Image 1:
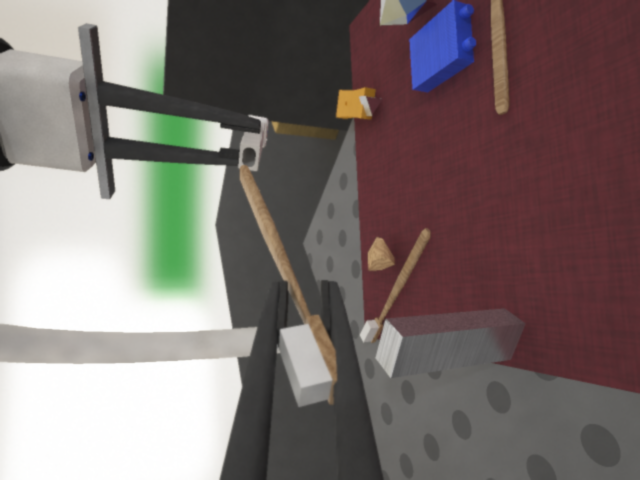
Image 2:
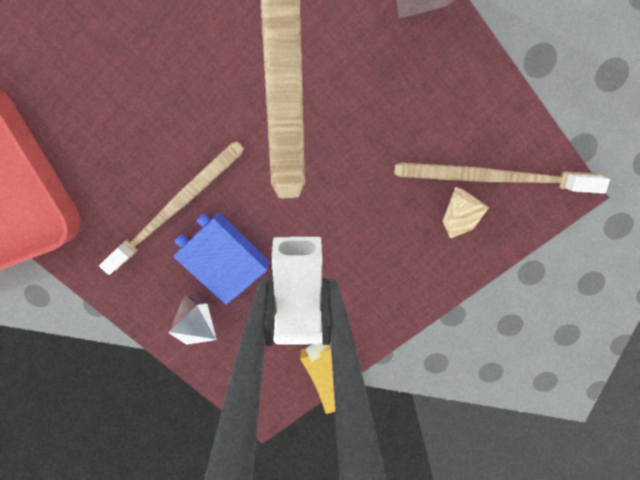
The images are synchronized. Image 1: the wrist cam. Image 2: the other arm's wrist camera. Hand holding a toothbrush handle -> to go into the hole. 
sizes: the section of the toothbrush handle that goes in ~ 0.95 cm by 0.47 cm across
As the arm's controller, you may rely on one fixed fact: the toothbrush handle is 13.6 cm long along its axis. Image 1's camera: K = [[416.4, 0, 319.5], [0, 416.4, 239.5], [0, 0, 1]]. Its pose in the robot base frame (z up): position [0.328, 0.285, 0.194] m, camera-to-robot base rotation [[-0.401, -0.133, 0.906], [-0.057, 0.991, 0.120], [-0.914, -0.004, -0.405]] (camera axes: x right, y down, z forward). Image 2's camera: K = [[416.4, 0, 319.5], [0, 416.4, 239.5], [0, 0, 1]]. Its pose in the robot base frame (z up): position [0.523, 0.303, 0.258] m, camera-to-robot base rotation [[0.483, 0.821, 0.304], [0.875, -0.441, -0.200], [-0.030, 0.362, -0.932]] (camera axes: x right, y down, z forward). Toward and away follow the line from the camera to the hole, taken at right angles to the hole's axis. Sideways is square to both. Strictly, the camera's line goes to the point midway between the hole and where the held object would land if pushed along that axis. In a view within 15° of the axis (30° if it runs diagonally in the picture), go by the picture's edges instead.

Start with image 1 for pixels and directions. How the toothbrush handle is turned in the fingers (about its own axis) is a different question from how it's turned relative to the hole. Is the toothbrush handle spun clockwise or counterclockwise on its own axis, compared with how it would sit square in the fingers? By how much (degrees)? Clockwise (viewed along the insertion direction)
6 degrees clockwise
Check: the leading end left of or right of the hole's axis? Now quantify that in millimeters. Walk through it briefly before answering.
Leading end at (242, 170), hole at (249, 157)
Gap along the axis ≈ 20.0 mm
Pushed straight in, it lands at (247, 153)
Its miss has a component of 2.4 px left
Scale that way ≈ 1.83 px/mm
Offset = 2.4 / 1.83 = 1.3 mm
Final answer: 1.3 mm left
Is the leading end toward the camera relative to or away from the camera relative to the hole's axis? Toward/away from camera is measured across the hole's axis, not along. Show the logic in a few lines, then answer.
Image 1: leading end at (242, 170), hole at (249, 157)
Image 2: leading end at (288, 196), hole at (297, 247)
Let g be the gap along the axis, d the offset away from image 1's camera, and s the offset to the right in image 1
s ≈ -1.3 mm
In image 1 it looks 7.1 mm out along the axis: 0.44 g + 0.9 d + 0.01 s = 7.1
In image 2 it looks 14.6 mm out along the axis: 0.76 g - 0.12 d + 0.63 s = 14.6
Solving: g = 20.0 mm, d = -1.9 mm
Final answer: toward
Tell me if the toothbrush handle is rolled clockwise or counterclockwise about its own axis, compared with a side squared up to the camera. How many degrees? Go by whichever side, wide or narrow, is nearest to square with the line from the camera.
21 degrees clockwise
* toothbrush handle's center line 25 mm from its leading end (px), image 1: (253, 194)
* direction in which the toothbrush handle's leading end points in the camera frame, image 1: [-0.34, -0.58, 0.74]
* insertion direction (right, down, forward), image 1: [-0.02, -0.58, 0.81]
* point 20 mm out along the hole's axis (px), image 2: (295, 194)
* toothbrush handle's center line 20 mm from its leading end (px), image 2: (285, 124)
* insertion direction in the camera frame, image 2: [-0.01, 0.77, 0.63]
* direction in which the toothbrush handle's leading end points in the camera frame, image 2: [0.02, 0.94, 0.35]
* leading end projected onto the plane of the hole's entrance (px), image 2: (290, 249)
